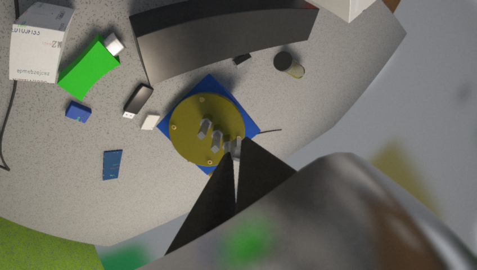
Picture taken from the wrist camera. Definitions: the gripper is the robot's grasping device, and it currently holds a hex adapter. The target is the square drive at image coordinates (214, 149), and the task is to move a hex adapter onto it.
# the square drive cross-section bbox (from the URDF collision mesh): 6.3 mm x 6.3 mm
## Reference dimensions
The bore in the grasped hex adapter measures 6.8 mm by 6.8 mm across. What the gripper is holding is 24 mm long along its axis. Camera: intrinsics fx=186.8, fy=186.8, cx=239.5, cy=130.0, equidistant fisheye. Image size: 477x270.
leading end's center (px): [238, 144]
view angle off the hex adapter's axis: 20°
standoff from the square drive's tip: 6.5 mm
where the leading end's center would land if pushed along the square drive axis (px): [238, 141]
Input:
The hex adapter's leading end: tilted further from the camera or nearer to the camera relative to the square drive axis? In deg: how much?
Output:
further, 3°
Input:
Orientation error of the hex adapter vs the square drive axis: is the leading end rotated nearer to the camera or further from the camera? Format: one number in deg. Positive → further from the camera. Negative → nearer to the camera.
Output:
3
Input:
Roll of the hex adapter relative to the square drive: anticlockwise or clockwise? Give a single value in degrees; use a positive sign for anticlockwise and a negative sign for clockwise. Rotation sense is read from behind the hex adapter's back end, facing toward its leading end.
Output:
30
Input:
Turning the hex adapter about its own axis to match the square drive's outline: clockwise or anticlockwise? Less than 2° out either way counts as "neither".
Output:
clockwise
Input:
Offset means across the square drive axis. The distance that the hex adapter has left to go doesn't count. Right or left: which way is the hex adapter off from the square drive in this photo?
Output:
It's off to the right.
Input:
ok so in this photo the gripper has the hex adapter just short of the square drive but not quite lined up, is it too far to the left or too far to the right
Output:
too far to the right
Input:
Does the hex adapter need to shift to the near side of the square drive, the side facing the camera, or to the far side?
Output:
far
